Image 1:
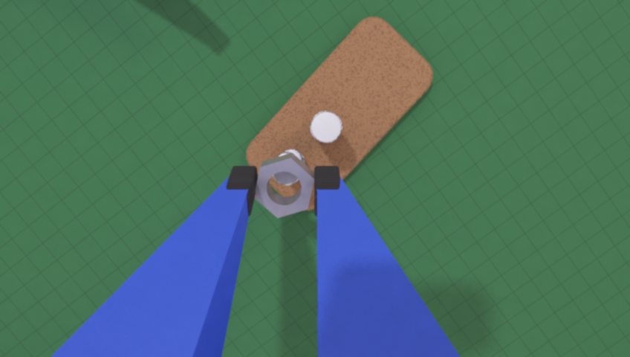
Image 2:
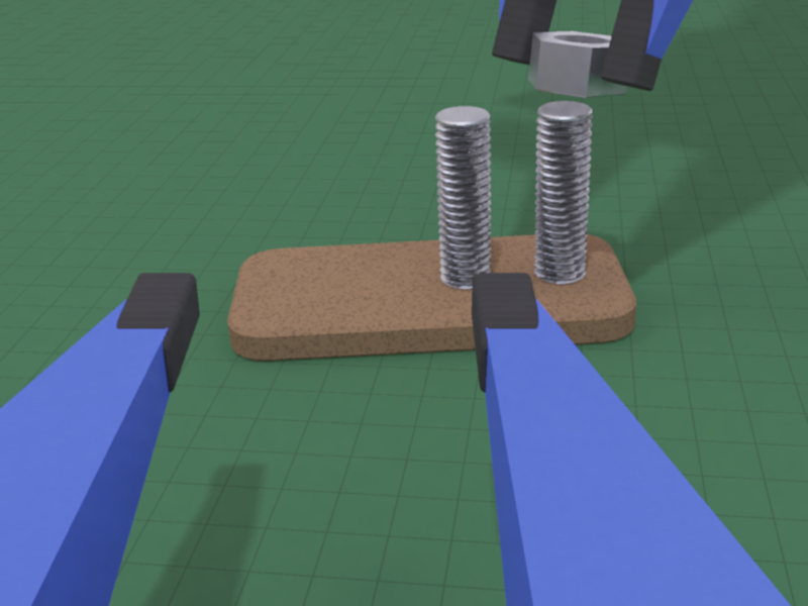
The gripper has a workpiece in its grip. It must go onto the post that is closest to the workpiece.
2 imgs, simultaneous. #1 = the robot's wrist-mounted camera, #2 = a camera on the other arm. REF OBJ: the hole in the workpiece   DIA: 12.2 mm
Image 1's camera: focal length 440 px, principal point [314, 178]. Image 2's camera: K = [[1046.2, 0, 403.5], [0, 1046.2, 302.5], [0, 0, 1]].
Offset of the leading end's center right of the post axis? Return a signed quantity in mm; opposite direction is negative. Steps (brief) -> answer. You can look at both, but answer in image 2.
Leading end at [576, 87], post at [564, 108]
Gap along the axis ≈ 3.8 mm
Pushed straight on, it lands at [575, 104]
Its miss has a component of 10.7 px right
Scale that way ≈ 4.7 px/mm
Offset = 10.7 / 4.7 = 2.3 mm
Final answer: 2.3
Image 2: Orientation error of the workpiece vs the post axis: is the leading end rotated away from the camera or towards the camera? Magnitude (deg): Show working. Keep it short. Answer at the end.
If it were straight, the workpiece would be seen about 73° from end-on
It's seen about 80° from end-on
Its rear end leans 80 - 73 = 7° away from the camera, so its leading end points towards the camera
Final answer: towards, 7 deg
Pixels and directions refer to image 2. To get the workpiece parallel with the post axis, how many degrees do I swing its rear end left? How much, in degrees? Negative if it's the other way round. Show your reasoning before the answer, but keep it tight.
Leading end at [576, 87]
10 mm back along its center line: [581, 40]
If it were straight, that would be at [577, 41]
The difference has a component of 4.1 px right
At about 4.81 px/mm, that's 4.1 / 4.81 = 0.9 mm
Its rear end leans asin(0.9 / 10) = 5° that way, so its leading end points left
Final answer: 5
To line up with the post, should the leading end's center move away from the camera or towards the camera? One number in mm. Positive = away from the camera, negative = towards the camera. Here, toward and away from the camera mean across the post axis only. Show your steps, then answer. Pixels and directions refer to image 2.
Leading end at [576, 87], post at [564, 108]
Gap along the axis ≈ 3.8 mm
Pushed straight on, it lands at [575, 104]
Its miss has a component of 4.3 px away from the camera
Scale that way ≈ 1.45 px/mm
Offset = 4.3 / 1.45 = 3.0 mm
Final answer: -3.0
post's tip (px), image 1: [286, 170]
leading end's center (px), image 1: [285, 181]
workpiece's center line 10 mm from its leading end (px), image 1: [284, 188]
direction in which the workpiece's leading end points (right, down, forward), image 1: [0.00, -0.25, 0.97]
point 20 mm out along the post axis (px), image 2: [567, 14]
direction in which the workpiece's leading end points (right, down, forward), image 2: [-0.06, 0.92, 0.38]
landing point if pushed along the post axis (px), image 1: [286, 179]
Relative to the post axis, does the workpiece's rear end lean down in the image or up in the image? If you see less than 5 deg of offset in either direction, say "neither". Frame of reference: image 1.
down
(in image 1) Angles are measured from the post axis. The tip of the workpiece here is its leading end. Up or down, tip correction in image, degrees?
Down 8°
